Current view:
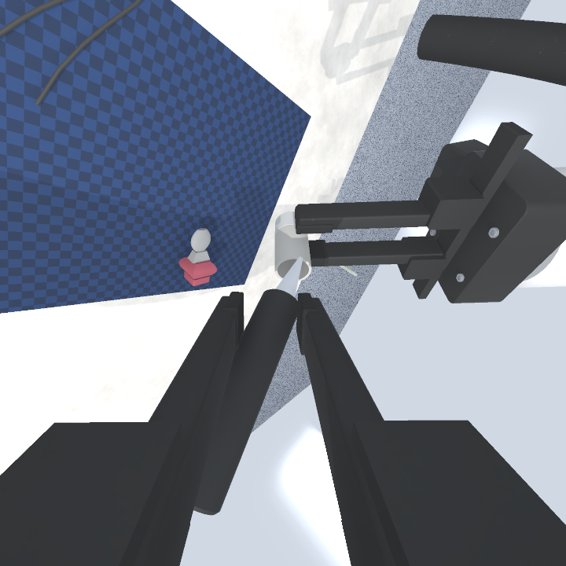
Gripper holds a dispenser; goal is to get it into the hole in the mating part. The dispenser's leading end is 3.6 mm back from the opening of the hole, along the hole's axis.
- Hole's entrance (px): (293, 270)
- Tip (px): (300, 258)
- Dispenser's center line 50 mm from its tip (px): (259, 349)
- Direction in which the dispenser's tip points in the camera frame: [0.36, -0.76, 0.54]
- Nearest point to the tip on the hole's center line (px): (293, 275)
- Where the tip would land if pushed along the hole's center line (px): (300, 253)

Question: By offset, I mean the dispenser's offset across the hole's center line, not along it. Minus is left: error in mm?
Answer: 4 mm

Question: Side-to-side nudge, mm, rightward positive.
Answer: -4 mm

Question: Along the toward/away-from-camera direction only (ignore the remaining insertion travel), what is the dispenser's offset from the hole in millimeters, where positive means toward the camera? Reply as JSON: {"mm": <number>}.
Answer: {"mm": 12}

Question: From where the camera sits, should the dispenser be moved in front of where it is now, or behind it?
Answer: behind

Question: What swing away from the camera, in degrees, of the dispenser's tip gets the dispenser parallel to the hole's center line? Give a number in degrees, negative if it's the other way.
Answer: 3

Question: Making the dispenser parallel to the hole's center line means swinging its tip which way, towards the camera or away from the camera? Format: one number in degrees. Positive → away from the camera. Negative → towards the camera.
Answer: 3

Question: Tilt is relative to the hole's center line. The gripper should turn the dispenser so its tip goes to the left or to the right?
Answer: So the tip goes to the left.
